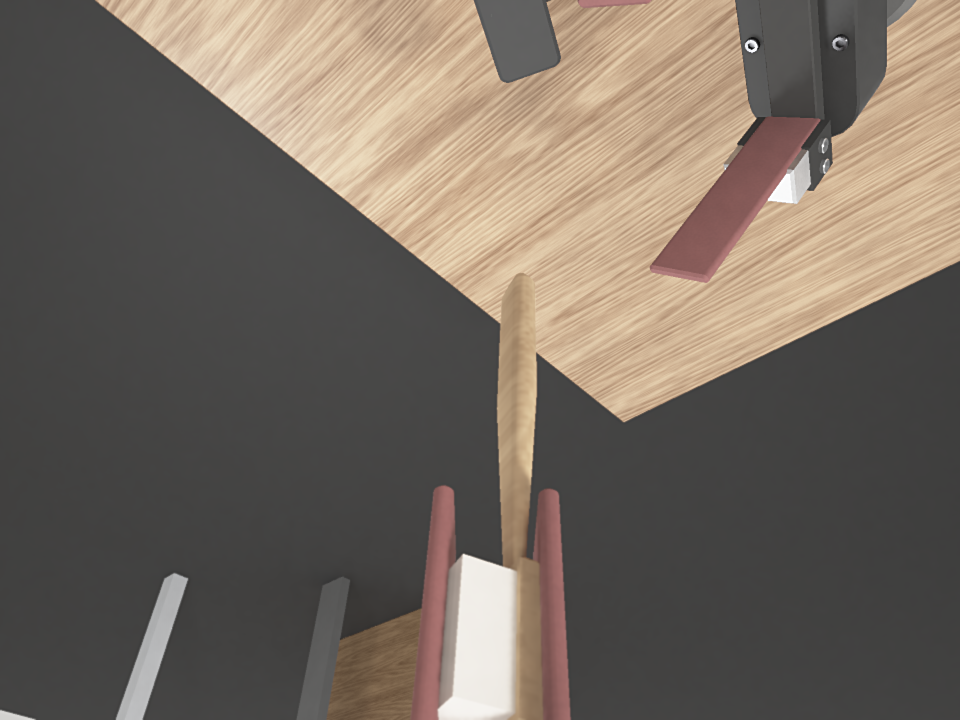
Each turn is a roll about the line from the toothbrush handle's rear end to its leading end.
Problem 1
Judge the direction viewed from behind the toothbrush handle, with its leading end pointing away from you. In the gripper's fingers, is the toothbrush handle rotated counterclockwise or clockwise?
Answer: Clockwise

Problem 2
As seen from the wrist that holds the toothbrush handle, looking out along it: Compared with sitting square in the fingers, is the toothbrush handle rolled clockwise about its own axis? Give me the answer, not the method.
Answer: Yes

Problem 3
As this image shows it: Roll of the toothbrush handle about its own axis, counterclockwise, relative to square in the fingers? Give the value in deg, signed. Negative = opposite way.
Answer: -27

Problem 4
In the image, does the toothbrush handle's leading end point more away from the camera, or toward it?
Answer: Away

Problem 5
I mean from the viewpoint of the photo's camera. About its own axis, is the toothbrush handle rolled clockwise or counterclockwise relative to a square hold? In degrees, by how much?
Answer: Clockwise, 27°
